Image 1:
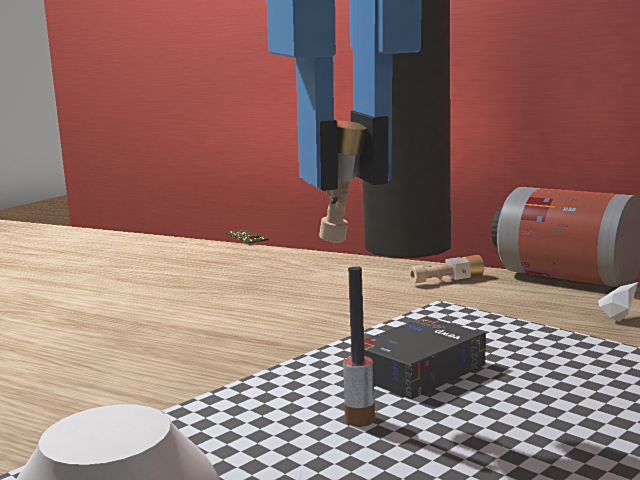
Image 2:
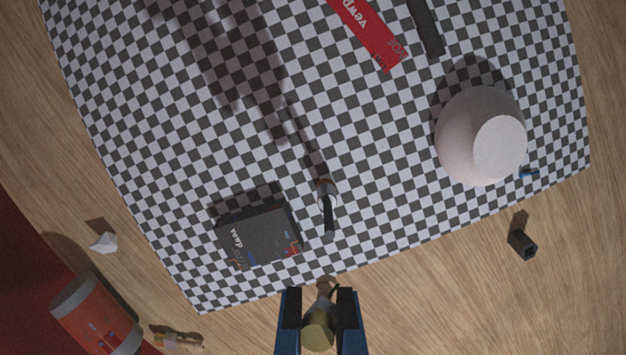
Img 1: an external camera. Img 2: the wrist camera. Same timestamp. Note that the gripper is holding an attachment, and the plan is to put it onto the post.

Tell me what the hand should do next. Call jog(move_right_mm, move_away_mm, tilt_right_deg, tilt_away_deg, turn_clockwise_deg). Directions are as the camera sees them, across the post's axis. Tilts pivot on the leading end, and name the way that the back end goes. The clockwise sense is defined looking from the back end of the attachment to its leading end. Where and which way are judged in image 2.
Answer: jog(3.4, -28.3, 6, 11, 0)
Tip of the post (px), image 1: (355, 268)
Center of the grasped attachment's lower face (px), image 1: (332, 237)
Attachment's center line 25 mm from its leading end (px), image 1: (339, 188)
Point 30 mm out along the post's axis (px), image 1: (352, 202)
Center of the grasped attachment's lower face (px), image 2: (326, 283)
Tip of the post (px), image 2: (329, 235)
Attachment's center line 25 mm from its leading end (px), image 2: (322, 305)
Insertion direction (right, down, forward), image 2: [0.00, -0.35, 0.94]
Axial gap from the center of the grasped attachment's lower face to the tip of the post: 8.1 mm
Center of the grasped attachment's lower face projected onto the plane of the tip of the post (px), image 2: (326, 275)
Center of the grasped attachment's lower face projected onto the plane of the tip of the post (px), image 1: (332, 254)
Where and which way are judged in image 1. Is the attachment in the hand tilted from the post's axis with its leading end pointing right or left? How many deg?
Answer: 10° left
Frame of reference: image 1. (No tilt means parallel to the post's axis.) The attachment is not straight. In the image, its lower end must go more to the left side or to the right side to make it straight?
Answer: right
